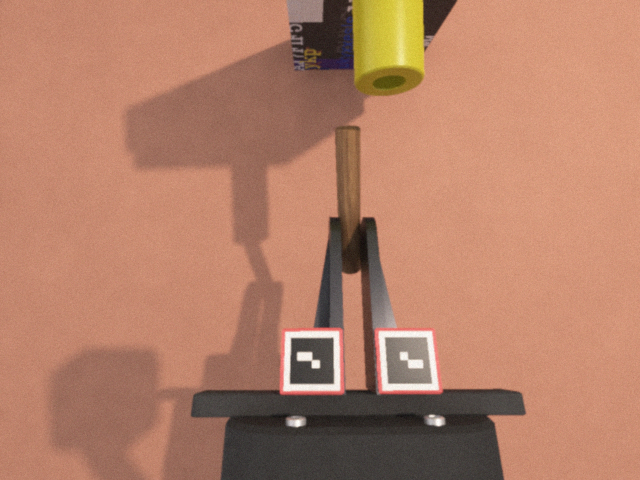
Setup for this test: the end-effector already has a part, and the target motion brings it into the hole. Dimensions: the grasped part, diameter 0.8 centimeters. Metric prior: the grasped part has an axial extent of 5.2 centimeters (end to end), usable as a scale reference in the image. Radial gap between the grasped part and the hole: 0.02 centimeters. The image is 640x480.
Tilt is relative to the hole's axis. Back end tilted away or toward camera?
away
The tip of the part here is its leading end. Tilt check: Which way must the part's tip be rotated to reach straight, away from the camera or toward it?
The tip must be rotated 26° away from the camera.
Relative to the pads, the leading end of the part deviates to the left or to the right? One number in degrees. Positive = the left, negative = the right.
4
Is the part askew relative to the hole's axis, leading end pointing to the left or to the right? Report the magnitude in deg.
Right, 2°
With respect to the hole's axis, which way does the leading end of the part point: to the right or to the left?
Right
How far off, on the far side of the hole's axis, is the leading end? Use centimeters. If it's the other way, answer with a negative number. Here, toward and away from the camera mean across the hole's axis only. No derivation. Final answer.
1.5
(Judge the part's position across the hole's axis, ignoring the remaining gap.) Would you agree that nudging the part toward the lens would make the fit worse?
No
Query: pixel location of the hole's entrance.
(388, 83)
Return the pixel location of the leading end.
(347, 127)
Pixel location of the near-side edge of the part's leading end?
(346, 129)
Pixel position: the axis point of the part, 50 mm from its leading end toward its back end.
(350, 264)
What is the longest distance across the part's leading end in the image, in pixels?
23 px
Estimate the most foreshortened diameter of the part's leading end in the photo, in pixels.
4 px
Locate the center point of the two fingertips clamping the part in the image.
(350, 219)
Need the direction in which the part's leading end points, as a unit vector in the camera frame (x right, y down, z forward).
[-0.06, -0.89, -0.46]
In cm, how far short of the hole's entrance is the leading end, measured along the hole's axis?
0.6 cm
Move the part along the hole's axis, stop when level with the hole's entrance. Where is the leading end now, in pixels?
(346, 107)
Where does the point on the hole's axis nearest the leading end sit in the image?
(389, 106)
